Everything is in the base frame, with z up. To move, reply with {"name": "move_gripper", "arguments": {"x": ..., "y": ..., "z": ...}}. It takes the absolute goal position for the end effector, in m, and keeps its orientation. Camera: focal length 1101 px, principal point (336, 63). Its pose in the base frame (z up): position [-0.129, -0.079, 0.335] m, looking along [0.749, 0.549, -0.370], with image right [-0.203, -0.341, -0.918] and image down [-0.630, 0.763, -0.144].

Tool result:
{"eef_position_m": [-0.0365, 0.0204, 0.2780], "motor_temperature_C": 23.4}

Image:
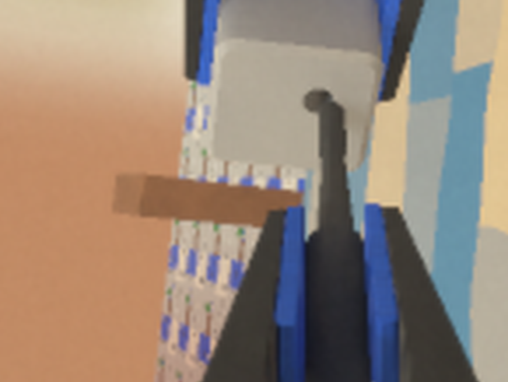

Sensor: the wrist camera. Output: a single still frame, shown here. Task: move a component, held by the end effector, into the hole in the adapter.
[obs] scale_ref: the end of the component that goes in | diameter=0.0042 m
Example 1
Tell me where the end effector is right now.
[-0.0365, 0.0204, 0.2780]
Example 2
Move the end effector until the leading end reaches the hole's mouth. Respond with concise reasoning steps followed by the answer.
Now at [-0.0365, 0.0204, 0.2780]
Move by [0.0007, -0.0012, 0.0025]
x: -0.0365 + 0.0007 = -0.0358
y: 0.0204 - 0.0012 = 0.0192
z: 0.2780 + 0.0025 = 0.2805
So: {"name": "move_gripper", "arguments": {"x": -0.0358, "y": 0.0192, "z": 0.2805}}
